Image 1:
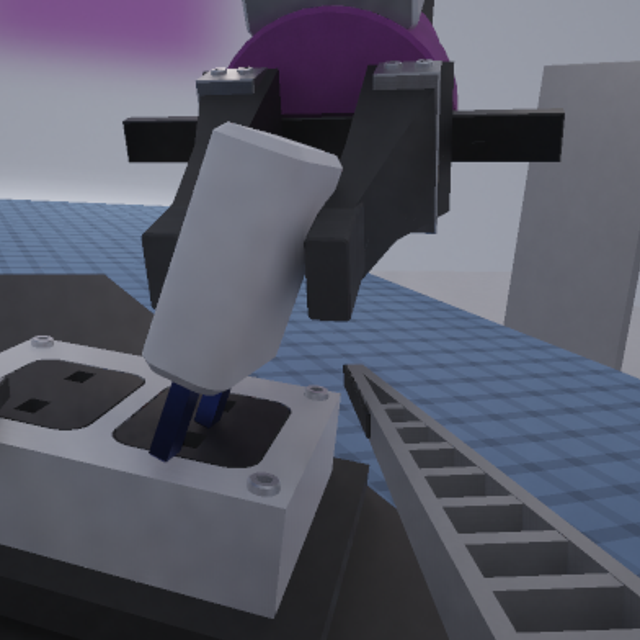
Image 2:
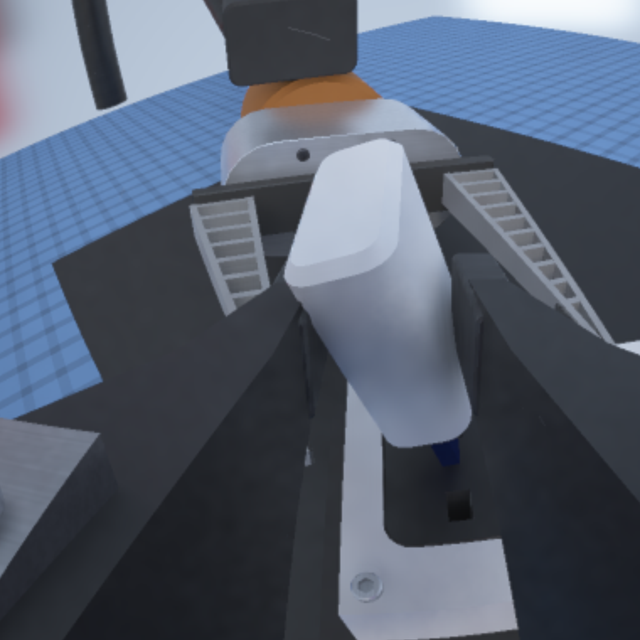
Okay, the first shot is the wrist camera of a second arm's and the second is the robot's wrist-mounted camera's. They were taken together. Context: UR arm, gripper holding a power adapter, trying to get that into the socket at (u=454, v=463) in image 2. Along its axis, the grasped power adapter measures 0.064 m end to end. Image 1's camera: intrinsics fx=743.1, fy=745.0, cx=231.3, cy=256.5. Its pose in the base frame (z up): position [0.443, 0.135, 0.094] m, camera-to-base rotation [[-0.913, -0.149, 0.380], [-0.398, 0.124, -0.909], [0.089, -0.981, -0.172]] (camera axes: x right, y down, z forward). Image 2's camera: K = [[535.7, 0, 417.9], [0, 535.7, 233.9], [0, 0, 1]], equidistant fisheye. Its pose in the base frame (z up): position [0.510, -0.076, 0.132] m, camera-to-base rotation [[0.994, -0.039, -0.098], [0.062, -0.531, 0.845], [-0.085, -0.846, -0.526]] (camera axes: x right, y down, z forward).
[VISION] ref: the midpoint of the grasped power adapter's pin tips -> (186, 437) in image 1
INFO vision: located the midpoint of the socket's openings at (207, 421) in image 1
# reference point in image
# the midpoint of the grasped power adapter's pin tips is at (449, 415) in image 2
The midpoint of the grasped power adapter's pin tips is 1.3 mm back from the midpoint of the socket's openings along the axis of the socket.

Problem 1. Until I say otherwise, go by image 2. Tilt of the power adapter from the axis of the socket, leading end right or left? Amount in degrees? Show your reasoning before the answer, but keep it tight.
Leading end at (449, 415)
50 mm back along its center line: (374, 255)
If it were straight, that would be at (435, 236)
The difference has a component of 62.6 px left
At about 5.64 px/mm, that's 62.6 / 5.64 = 11.1 mm
Its tail end leans asin(11.1 / 50) = 13° that way, so its leading end points right
So: Right, 13 degrees
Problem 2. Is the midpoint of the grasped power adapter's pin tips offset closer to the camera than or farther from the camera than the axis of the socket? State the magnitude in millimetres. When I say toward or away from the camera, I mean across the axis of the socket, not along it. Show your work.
Image 2: leading end at (449, 415), socket at (454, 463)
Image 1: leading end at (186, 437), socket at (207, 421)
Let g be the gap along the axis, d the offset away from image 2's camera, and s the offset to the right in image 2
s ≈ -0.3 mm
In image 2 it looks 11.7 mm out along the axis: 0.55 g + 0.83 d = 11.7
In image 1 it looks -3.6 mm out along the axis: 0.92 g - 0.36 d + 0.13 s = -3.6
Solving: g = 1.3 mm, d = 13.2 mm
So: Farther, 13.2 mm
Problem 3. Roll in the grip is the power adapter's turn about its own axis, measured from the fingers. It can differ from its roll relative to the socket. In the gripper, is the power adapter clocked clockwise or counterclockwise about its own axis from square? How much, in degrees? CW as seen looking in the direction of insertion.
Clockwise, 3 degrees
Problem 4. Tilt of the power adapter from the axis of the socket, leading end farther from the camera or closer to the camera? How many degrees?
Farther, 3 degrees
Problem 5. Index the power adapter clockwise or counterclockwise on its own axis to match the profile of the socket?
Counterclockwise
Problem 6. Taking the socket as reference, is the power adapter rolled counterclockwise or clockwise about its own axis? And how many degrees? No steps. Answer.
Clockwise, 4 degrees
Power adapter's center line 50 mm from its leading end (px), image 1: (264, 207)
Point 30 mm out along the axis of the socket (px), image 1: (219, 289)
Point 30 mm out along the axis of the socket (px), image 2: (448, 373)
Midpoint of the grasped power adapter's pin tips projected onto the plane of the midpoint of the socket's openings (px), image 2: (449, 418)
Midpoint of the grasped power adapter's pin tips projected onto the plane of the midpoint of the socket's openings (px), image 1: (186, 443)
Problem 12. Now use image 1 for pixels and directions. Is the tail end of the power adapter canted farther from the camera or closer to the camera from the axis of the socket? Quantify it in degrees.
Closer, 1 degree
